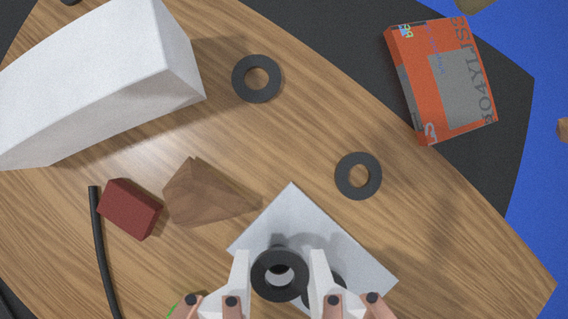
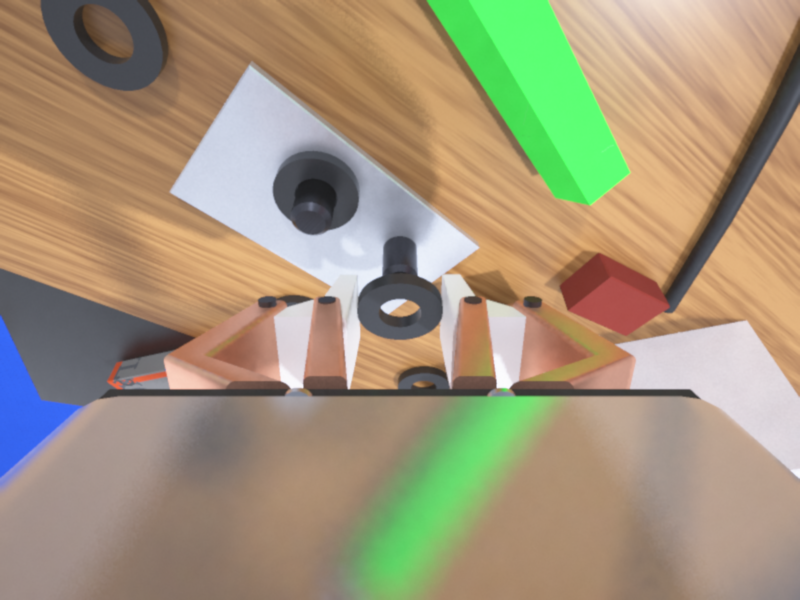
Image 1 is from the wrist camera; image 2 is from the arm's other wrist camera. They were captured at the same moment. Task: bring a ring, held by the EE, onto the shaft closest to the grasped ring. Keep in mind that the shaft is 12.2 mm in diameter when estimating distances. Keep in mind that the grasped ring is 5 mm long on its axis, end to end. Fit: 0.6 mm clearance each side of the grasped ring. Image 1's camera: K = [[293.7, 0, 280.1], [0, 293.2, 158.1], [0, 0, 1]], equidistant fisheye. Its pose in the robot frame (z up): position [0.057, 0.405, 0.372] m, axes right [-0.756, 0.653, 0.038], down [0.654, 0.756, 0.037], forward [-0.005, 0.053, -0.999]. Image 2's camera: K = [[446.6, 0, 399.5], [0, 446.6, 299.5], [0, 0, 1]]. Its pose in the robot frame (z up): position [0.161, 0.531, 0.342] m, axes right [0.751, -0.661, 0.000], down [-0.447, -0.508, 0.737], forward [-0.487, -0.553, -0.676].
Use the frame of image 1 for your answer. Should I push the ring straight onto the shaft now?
Yes. It's lined up and straight, so guide it straight on.
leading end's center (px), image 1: [279, 273]
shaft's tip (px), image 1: [278, 265]
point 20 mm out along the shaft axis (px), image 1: [280, 283]
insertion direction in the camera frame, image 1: [-0.04, -0.04, 1.00]
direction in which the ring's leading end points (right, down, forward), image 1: [-0.04, -0.04, 1.00]
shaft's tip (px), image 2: [400, 281]
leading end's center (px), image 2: [400, 302]
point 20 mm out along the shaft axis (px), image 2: [400, 327]
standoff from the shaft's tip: 9.8 mm
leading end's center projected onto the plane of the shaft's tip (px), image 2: [400, 281]
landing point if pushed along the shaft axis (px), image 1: [278, 265]
